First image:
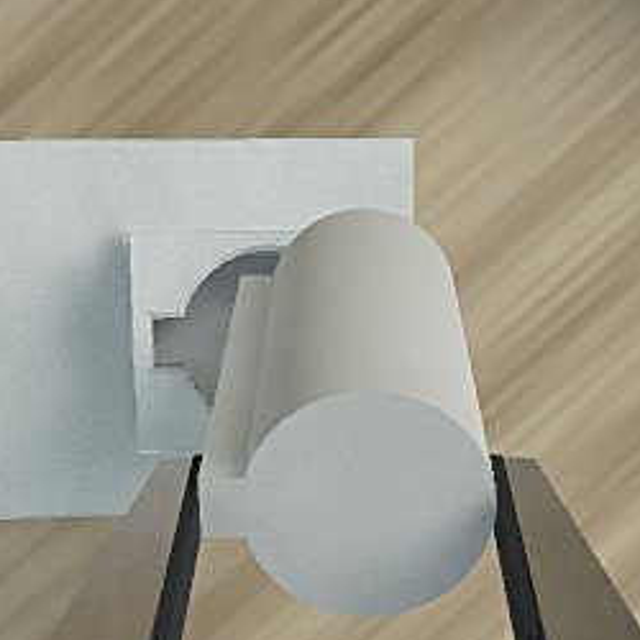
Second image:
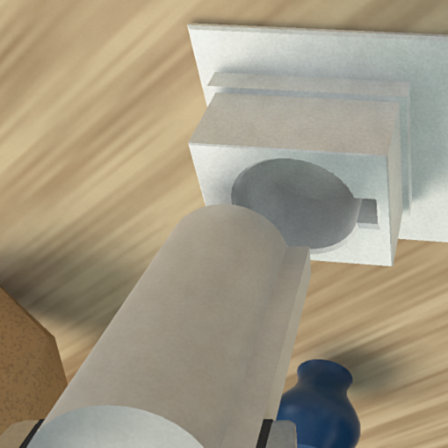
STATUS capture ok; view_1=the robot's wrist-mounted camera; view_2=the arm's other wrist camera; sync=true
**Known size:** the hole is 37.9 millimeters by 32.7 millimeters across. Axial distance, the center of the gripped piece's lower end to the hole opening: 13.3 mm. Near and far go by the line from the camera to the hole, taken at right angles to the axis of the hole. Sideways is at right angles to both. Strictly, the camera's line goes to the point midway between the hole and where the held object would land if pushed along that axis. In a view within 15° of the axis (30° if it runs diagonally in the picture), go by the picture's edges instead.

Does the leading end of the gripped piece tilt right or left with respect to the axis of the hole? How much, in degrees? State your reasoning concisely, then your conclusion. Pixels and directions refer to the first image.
Leading end at (362, 298)
50 mm back along its center line: (366, 417)
If it were straight, that would be at (409, 297)
The difference has a component of 39.5 px left
At about 7.02 px/mm, that's 39.5 / 7.02 = 5.6 mm
Its tail end leans asin(5.6 / 50) = 6° that way, so its leading end points right
So: Right, 6°

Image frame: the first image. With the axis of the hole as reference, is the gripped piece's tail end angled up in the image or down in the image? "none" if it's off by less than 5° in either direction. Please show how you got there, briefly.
Leading end at (362, 298)
50 mm back along its center line: (366, 417)
If it were straight, that would be at (409, 297)
The difference has a component of 120.8 px down in the image
At about 7.13 px/mm, that's 120.8 / 7.13 = 16.9 mm
Its tail end leans asin(16.9 / 50) = 20° that way, so its leading end points up in the image
So: Down

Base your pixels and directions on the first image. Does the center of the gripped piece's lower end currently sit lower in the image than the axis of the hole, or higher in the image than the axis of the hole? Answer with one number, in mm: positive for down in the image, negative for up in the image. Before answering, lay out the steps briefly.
Leading end at (362, 298), hole at (270, 340)
Gap along the axis ≈ 13.3 mm
Pushed straight in, it lands at (353, 298)
Its miss has a component of 41.9 px up in the image
Scale that way ≈ 5.49 px/mm
Offset = 41.9 / 5.49 = 7.6 mm
So: -7.6
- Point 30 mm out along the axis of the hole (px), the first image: (281, 345)
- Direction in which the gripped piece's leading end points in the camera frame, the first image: [0.00, -0.47, 0.88]
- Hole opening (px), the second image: (295, 208)
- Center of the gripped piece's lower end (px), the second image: (228, 260)
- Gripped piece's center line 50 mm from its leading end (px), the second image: (172, 380)
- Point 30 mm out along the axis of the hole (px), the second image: (266, 297)
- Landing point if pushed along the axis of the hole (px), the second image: (243, 224)
